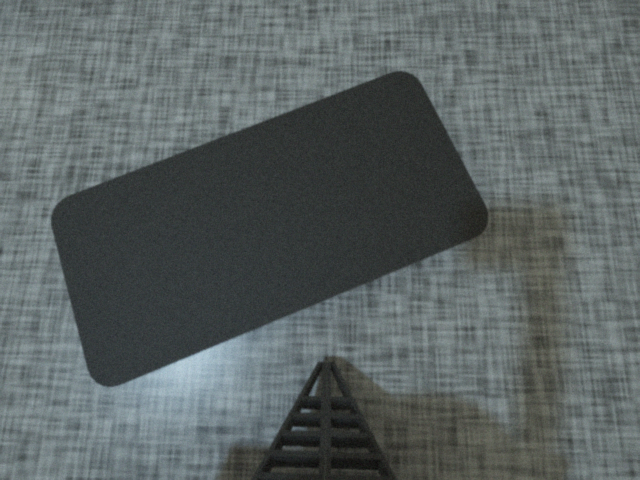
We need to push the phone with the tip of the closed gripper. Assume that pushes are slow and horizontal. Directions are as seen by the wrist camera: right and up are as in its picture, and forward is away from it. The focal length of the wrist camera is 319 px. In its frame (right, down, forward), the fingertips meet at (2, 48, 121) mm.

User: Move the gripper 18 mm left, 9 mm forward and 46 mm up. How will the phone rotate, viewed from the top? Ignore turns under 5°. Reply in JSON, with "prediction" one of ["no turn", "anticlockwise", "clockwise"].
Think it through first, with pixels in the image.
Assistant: The push goes from (326, 365) to (280, 244).
In the image, it goes mostly up.
The center of mass is at (268, 219).
The push's line passes through the center of mass.
Pushing up, through the center of mass, slides it with almost no turn.
Answer: {"prediction": "no turn"}
